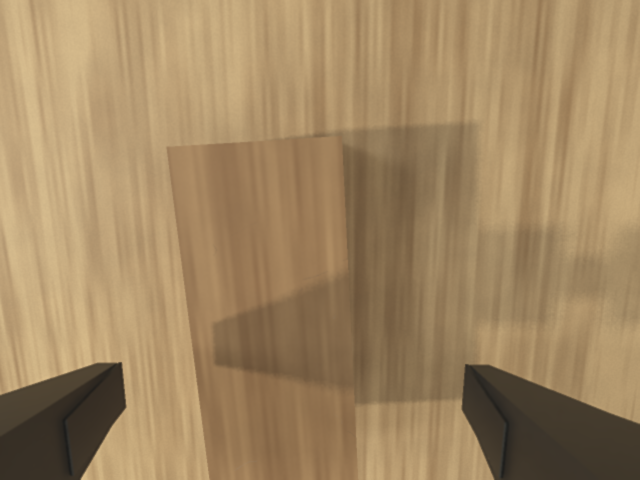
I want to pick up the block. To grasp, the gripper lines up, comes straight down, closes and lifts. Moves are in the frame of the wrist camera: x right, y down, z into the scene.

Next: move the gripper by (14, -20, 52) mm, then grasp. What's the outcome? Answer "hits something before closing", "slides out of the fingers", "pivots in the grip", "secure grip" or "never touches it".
hits something before closing

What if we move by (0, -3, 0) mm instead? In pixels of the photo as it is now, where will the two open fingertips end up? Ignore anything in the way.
(124, 372) and (462, 374)

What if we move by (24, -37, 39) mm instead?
(241, 247) and (493, 248)

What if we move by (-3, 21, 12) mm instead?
(131, 441) and (437, 443)
